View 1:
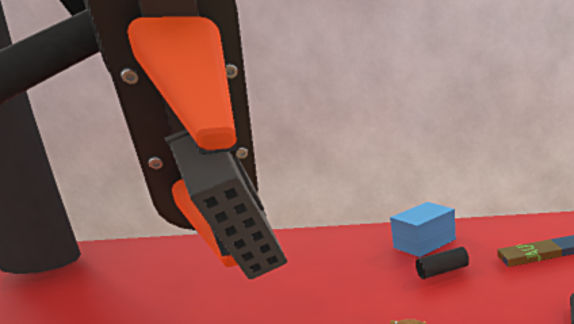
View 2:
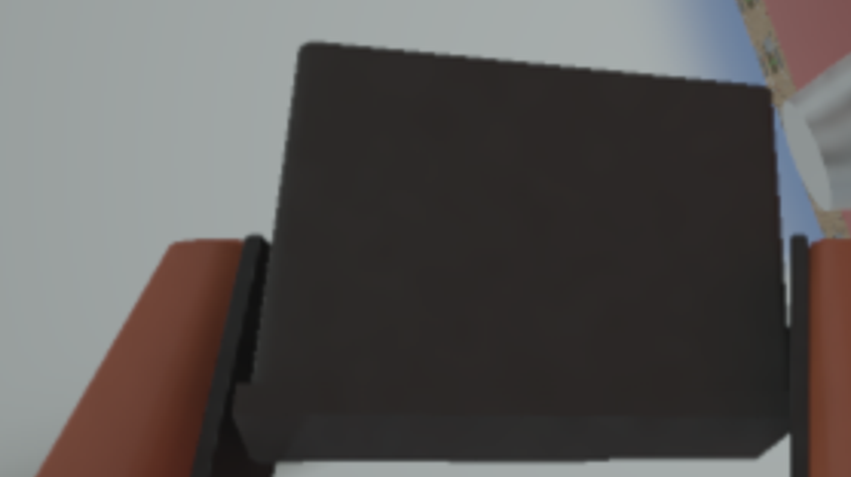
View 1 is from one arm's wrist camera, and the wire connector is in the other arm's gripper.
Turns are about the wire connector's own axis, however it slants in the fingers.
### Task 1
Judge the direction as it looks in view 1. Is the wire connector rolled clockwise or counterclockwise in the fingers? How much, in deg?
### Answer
counterclockwise, 18°

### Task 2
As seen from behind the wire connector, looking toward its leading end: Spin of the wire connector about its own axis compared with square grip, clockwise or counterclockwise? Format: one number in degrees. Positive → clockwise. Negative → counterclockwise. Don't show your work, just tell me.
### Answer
18
